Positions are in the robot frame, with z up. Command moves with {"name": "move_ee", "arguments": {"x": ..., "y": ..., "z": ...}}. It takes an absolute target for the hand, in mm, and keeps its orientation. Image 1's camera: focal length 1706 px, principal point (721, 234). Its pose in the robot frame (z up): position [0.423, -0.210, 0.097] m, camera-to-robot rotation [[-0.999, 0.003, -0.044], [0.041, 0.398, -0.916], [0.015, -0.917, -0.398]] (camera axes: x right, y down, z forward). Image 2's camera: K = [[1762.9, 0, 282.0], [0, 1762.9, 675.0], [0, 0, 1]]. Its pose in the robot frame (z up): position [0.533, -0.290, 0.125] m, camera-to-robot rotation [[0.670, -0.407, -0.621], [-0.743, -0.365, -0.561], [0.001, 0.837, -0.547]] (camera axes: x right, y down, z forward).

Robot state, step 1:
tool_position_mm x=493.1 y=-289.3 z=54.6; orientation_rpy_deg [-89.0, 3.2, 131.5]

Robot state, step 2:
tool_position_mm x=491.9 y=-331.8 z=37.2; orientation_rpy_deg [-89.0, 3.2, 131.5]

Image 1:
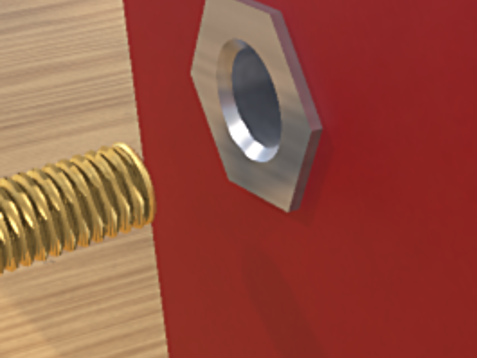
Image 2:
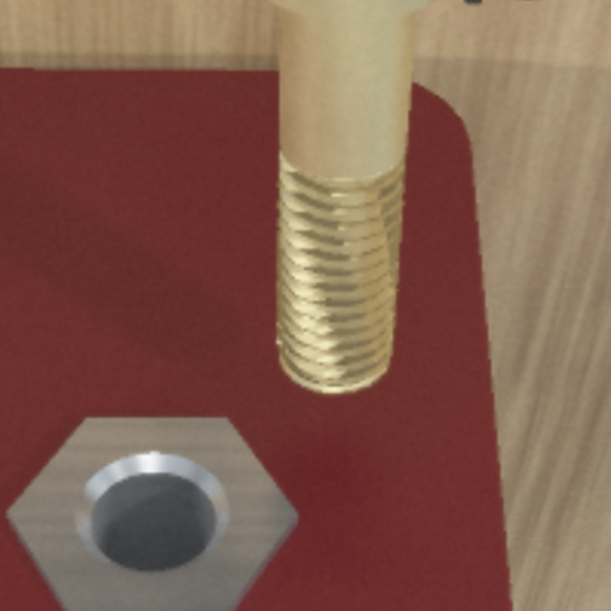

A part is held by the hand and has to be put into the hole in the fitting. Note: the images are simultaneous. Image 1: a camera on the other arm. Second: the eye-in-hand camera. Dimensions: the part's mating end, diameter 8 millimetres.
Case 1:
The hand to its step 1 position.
{"name": "move_ee", "arguments": {"x": 493.1, "y": -289.3, "z": 54.6}}
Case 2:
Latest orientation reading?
[-89.0, 3.2, 131.5]
